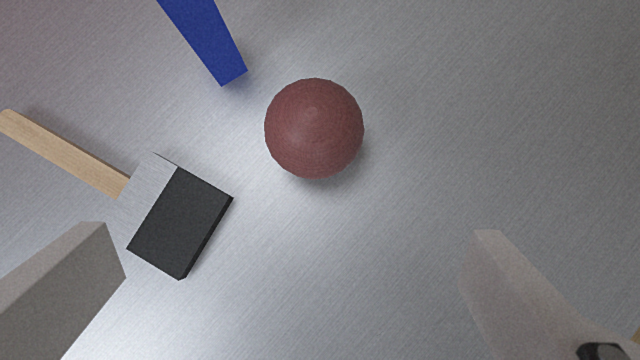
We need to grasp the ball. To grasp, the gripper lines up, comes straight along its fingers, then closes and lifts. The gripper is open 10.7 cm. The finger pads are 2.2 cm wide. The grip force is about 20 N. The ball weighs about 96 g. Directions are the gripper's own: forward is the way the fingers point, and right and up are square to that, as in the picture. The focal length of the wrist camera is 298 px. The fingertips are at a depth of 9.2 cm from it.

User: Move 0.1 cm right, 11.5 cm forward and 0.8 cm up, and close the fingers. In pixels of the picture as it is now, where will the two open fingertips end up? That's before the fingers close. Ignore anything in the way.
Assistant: (226, 122) and (393, 125)

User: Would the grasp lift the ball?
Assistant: Yes.

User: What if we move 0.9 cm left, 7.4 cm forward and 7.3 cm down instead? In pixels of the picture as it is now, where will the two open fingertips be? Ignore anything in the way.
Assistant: (208, 262) and (375, 266)

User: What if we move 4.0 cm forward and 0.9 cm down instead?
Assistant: (179, 208) and (421, 213)

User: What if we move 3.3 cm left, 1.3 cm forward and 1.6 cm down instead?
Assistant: (63, 260) and (351, 267)

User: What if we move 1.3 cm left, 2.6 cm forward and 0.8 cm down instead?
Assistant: (130, 223) and (399, 229)

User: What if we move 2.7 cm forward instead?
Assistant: (160, 205) and (435, 210)

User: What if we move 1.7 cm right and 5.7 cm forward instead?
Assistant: (227, 172) and (451, 176)

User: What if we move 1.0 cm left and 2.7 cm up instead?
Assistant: (49, 173) and (448, 181)
